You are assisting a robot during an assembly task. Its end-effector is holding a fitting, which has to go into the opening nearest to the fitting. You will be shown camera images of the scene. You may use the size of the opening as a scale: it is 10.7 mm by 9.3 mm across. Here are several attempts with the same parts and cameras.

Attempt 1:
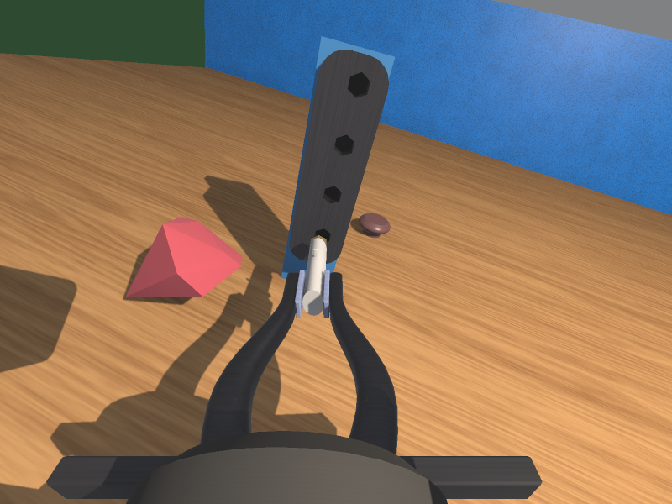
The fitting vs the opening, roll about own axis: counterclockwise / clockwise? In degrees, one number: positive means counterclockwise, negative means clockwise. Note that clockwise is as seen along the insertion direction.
+13

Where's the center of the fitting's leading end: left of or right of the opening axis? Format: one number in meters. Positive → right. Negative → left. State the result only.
-0.0019

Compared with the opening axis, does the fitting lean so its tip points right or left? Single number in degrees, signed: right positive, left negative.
0

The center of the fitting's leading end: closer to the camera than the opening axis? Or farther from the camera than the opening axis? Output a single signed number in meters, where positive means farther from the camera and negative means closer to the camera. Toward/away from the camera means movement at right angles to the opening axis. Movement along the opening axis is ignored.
-0.0019

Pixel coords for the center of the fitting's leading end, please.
[318, 242]

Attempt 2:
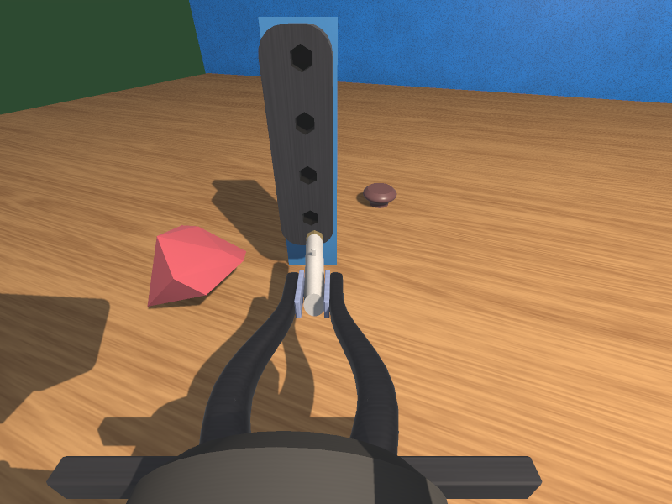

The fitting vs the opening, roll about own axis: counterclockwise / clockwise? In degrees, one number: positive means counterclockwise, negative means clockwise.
0

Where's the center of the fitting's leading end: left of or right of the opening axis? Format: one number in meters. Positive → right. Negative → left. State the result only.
+0.0035

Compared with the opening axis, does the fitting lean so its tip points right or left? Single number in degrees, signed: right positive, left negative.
-3

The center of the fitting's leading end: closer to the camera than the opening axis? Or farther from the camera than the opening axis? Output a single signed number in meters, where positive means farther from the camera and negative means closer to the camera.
+0.0009

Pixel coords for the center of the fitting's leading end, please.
[314, 237]

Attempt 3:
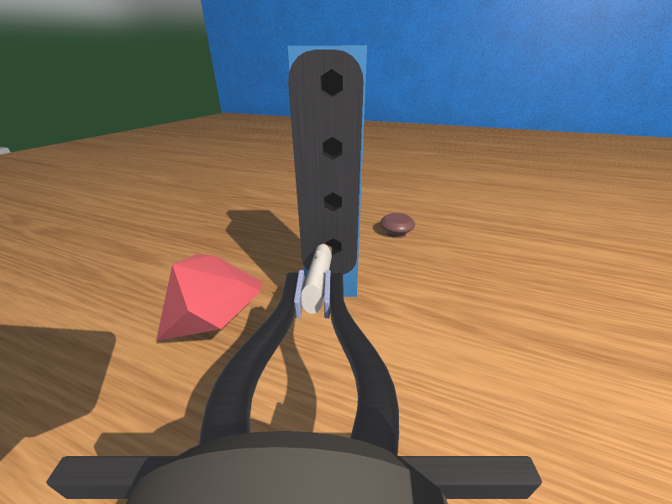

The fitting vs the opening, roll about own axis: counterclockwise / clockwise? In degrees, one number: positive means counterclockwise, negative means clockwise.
0

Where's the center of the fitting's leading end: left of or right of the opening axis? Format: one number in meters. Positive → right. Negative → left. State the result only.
-0.0049

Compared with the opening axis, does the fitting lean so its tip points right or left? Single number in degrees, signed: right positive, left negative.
+4

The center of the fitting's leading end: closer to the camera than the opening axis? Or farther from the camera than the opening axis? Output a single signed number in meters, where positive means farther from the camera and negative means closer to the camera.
+0.0029

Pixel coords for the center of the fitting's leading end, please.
[324, 250]

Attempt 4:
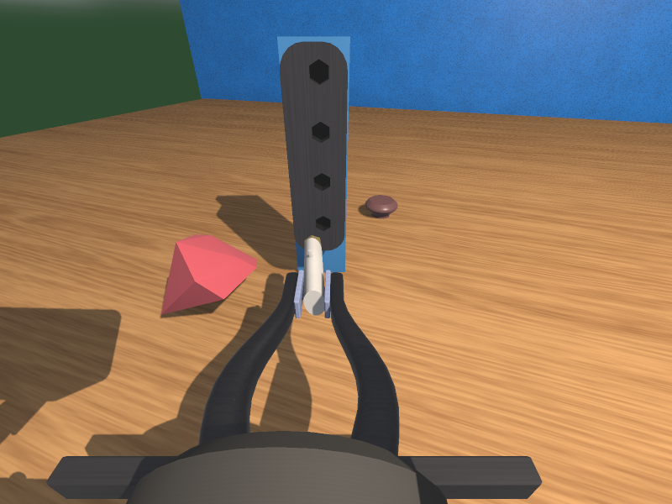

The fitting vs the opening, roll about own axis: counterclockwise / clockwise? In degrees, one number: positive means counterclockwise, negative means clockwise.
+8

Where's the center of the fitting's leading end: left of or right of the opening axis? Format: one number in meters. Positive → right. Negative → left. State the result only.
-0.0057

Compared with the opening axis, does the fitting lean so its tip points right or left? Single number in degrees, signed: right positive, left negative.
-3

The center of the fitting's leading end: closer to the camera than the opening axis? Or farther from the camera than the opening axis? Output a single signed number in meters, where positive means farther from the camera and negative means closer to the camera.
+0.0004

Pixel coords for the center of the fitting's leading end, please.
[313, 242]

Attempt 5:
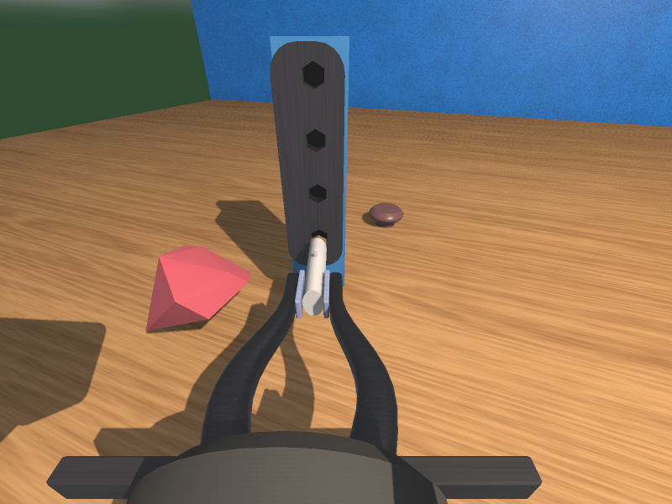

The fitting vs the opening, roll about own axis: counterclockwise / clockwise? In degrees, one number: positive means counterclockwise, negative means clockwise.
0

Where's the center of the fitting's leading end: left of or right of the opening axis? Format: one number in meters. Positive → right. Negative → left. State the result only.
0.0000

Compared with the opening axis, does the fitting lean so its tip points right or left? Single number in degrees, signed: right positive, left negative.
0

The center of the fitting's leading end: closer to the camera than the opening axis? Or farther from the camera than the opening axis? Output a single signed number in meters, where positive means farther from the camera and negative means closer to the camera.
0.0000

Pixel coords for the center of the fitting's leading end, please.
[318, 242]
